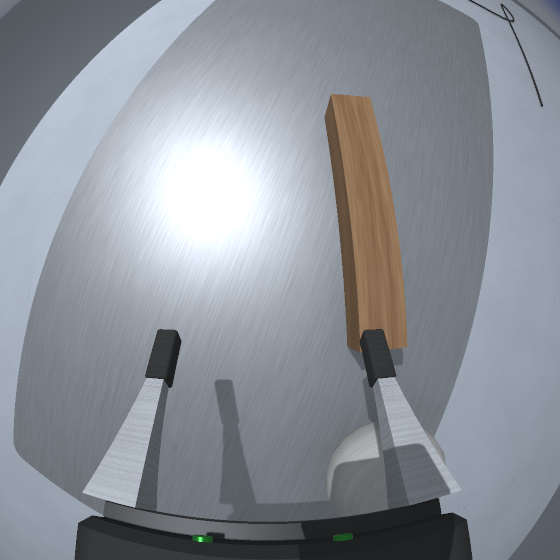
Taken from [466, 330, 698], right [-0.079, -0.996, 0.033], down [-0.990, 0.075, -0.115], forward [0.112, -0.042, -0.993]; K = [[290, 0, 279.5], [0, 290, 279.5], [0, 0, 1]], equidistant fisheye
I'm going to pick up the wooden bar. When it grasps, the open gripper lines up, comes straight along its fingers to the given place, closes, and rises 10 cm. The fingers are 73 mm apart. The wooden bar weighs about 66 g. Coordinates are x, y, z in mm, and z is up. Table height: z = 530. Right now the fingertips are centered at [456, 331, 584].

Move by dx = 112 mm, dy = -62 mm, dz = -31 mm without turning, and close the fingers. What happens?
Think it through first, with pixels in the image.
Open fingertips: [299, 130] and [411, 141]
Their height above the table: 23 mm
Way in: clear.
The fingers overlap it by 8 mm from their tips.
Width at the pads: 26 mm
Once gripped, the pads press on it head-on.
Weight: about 66 g
Center of mass: [364, 211]
The pads can hold that.
Answer: It's held firmly, and lifts cleanly.

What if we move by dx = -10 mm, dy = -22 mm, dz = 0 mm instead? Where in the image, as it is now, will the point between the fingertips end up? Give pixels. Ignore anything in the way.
[328, 358]

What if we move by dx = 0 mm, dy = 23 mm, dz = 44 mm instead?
[177, 357]

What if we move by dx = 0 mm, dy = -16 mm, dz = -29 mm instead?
[302, 329]

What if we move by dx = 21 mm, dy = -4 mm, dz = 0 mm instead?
[275, 282]
